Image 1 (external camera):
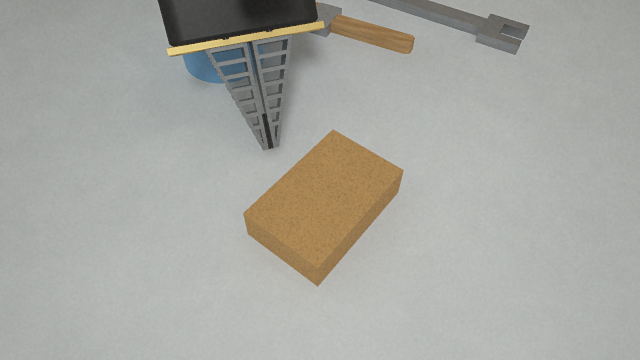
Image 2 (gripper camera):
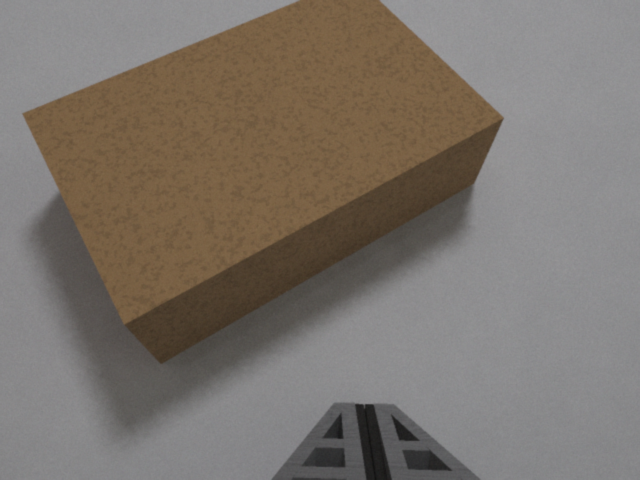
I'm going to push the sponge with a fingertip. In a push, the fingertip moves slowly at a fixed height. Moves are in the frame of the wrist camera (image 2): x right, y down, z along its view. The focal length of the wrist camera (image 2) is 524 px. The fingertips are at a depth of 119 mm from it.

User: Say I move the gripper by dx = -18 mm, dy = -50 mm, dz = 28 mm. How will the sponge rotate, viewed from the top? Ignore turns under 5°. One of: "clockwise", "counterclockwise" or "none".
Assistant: none
